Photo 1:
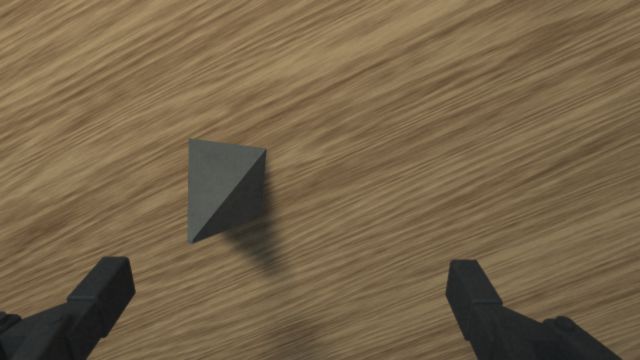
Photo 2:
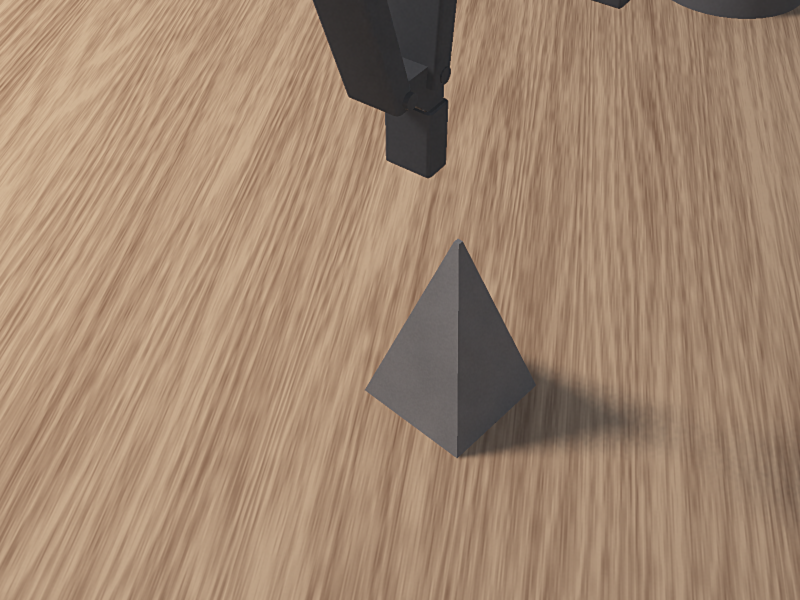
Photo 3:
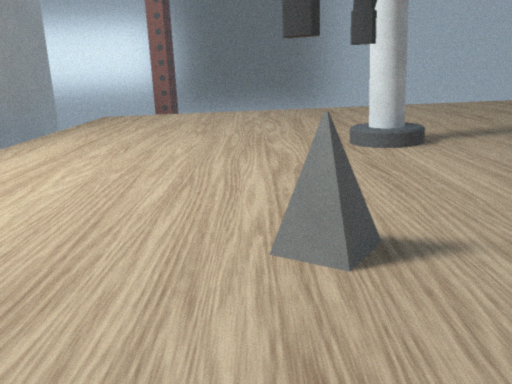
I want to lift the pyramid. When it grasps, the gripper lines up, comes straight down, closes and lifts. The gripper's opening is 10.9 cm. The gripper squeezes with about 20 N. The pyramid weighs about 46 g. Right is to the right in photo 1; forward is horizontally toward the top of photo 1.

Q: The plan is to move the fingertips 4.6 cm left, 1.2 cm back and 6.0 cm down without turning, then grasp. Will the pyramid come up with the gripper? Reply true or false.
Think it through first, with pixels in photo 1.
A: Open fingertips: (95, 222) and (316, 224)
Their height above the table: 4.8 cm
Way in: clear.
The fingers overlap it by 2.4 cm from their tips.
Width at the pads: 1.6 cm
Once gripped, the pads press on it about 20° from head-on.
Weight: about 46 g
Center of mass: (218, 191), 0.3 cm horizontally from the middle of where it's gripped
The pads can hold that.
Answer: true
